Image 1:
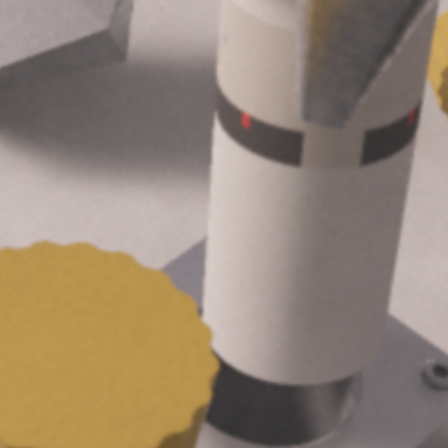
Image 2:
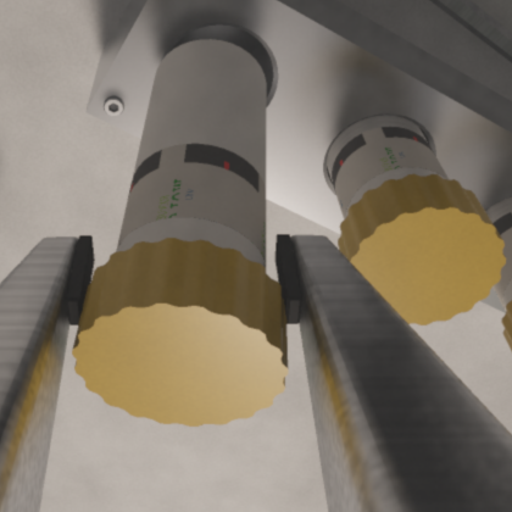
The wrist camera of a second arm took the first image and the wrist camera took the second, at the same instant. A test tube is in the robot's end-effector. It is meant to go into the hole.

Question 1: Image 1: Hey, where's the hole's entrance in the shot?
(265, 369)
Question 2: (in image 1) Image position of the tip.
(292, 329)
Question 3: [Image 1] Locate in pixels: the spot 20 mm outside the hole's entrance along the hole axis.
(295, 277)
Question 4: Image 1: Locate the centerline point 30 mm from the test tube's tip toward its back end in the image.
(311, 160)
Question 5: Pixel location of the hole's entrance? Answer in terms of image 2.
(218, 79)
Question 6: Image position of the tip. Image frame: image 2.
(210, 85)
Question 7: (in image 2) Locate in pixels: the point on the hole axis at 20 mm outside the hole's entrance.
(221, 118)
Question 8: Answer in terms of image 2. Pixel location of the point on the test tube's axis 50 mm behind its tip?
(192, 242)
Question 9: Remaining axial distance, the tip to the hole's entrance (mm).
8 mm
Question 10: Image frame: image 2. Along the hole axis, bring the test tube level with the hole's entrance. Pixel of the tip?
(209, 71)
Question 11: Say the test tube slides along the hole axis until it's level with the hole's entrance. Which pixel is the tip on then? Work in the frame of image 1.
(281, 362)
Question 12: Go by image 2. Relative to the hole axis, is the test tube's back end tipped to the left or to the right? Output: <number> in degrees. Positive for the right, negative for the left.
-6
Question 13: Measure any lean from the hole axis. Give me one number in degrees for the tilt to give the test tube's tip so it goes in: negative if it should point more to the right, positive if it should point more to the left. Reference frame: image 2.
+6°
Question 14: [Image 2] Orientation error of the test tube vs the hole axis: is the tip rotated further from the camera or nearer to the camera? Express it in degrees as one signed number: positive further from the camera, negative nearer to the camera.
-8
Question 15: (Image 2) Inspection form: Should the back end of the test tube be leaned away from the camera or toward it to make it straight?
The back end should be leaned 8° toward the camera.
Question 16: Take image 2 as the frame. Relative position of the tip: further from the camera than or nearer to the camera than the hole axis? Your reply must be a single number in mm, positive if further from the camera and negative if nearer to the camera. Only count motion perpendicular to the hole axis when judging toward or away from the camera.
-2
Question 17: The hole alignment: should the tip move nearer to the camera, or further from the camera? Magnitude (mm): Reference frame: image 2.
further, 2 mm
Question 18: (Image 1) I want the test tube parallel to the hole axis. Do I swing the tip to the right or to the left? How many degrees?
left, 9 deg
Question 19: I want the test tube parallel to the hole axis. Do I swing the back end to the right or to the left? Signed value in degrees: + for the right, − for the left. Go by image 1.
9
